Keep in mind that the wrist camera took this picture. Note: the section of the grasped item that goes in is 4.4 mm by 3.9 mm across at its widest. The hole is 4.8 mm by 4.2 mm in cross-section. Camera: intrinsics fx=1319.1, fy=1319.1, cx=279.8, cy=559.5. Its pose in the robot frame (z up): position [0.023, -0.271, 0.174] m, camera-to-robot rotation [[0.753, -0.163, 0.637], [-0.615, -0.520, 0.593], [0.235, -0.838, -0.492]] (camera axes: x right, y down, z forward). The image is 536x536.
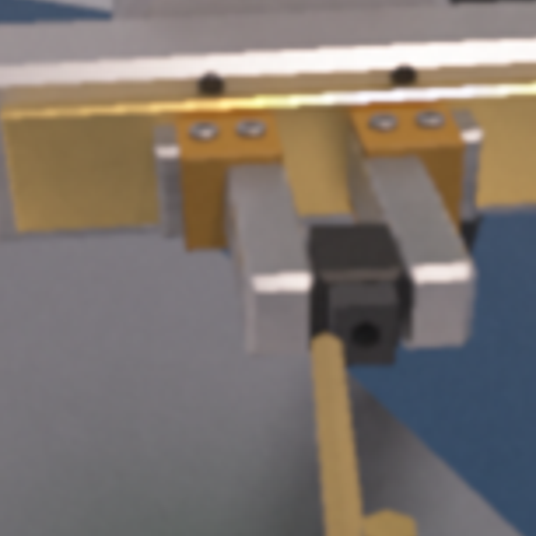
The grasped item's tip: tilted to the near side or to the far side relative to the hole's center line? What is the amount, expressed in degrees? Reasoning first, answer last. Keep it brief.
If it were straight, the grasped item would be seen about 30° from end-on
It's seen about 29° from end-on
Its tail end leans 30 - 29 = 1° to the near side, so its tip points to the far side
=> 1° to the far side
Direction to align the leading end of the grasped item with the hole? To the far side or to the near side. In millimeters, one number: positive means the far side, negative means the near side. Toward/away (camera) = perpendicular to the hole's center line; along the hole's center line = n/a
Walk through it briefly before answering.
Tip at (325, 347), hole at (365, 336)
Gap along the axis ≈ 8.5 mm
Pushed straight in, it lands at (319, 317)
Its miss has a component of 28.3 px to the near side
Scale that way ≈ 6.43 px/mm
Offset = 28.3 / 6.43 = 4.4 mm
=> 4.4
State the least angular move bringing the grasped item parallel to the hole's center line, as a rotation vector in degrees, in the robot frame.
[0, 0, 2]
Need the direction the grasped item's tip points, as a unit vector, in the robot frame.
[0.59, 0.80, 0.12]
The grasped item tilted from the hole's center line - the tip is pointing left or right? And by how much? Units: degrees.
2° right
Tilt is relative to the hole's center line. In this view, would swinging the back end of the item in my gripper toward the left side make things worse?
Yes
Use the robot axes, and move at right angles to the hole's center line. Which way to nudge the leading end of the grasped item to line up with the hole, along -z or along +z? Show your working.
Move right ≈ 5.5 mm, along [0.72, -0.54, 0.44]
Move to the far side ≈ 4.4 mm, along [0.43, -0.15, -0.89]
z: 5.5 × 0.44 + 4.4 × -0.89 = -1.5 mm
=> -z
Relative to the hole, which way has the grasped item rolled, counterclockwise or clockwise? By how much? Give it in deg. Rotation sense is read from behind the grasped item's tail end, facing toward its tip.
Hard to tell from this view: somewhere between 14° clockwise and 15° counterclockwise. I'd look again from closer, or from another side.
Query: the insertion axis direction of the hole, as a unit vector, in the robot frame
[0.55, 0.82, 0.12]
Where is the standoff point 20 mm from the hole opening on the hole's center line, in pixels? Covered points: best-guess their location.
(382, 413)
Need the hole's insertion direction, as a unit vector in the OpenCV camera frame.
[-0.06, -0.62, 0.78]
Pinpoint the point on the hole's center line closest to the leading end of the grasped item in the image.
(372, 367)
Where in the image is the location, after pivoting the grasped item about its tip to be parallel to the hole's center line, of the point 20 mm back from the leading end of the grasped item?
(340, 430)
